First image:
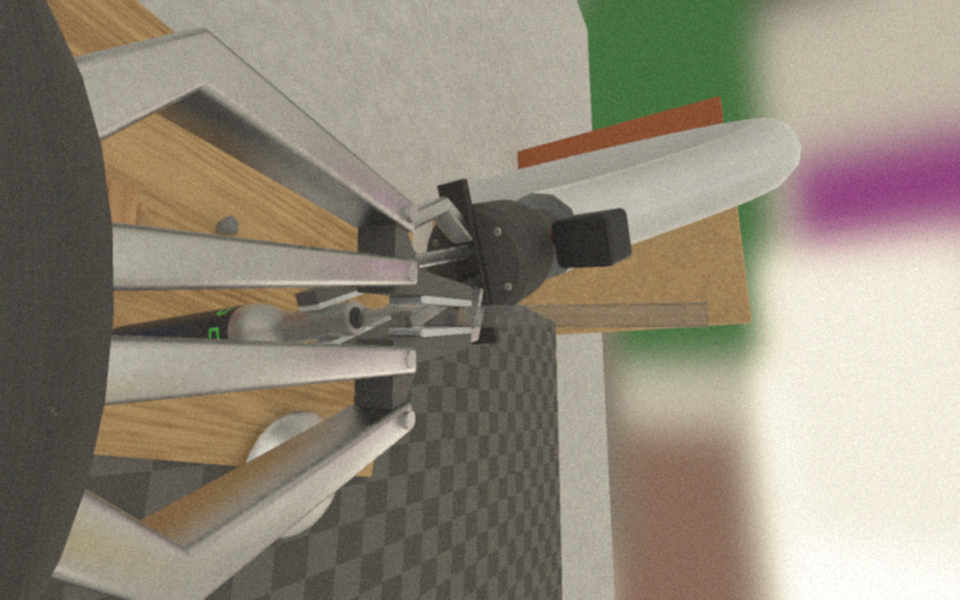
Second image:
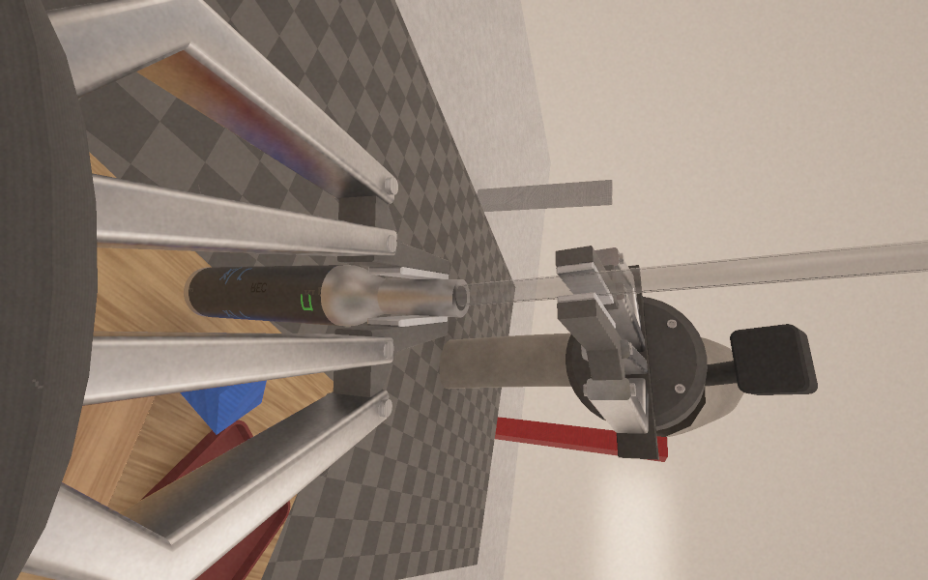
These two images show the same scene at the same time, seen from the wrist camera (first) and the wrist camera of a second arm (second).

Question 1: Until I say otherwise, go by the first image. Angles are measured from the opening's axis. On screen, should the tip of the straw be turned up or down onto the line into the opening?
down

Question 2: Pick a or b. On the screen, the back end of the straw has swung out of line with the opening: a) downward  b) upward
a

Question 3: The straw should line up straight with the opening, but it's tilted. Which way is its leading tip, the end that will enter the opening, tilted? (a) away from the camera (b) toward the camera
a

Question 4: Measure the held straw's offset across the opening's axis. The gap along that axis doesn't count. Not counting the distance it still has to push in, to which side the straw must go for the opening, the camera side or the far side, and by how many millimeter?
To the camera side, 3.6 mm.

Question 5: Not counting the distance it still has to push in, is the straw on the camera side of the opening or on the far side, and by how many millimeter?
On the far side, 3.6 mm.
